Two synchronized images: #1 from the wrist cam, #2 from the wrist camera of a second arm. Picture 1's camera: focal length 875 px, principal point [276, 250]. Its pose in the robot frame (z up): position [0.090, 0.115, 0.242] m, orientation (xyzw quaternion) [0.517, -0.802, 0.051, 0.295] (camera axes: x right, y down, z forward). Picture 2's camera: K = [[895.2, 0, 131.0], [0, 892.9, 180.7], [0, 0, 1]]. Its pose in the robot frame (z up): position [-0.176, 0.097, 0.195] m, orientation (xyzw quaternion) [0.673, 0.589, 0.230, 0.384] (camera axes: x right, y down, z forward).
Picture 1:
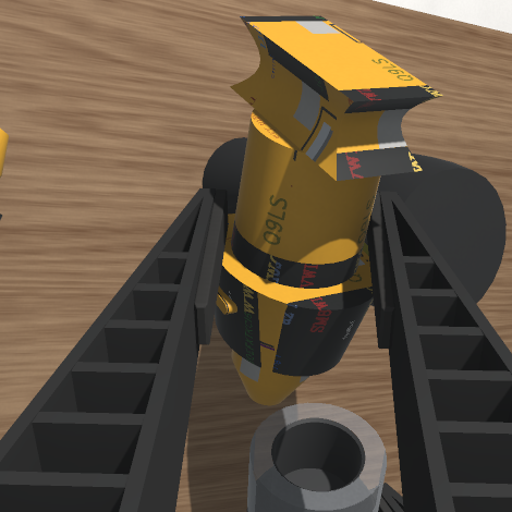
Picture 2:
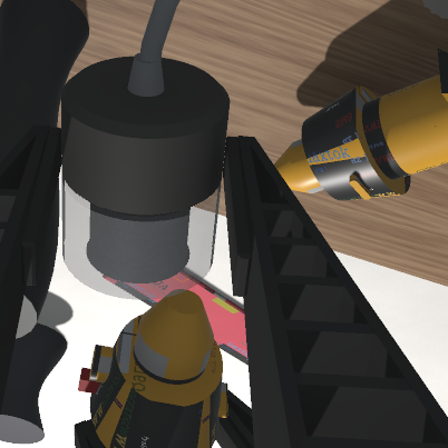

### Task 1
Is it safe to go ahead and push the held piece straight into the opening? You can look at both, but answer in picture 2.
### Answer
Not yet. Swing the held piece's back end 8 deg to the right, pivoting on its leading end. Shift the held piece 10.5 mm to the left and 6.4 mm toward the viewer. Then guide it straight in.
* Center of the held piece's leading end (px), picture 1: [266, 392]
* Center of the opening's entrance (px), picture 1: [318, 453]
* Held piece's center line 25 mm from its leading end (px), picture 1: [286, 294]
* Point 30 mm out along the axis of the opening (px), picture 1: [330, 353]
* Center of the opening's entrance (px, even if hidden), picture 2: [138, 250]
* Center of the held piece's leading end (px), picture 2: [185, 301]
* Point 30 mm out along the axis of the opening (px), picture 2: [132, 359]
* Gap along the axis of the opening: 17.8 mm
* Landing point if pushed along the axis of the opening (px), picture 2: [190, 235]
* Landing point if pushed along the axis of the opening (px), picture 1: [262, 449]
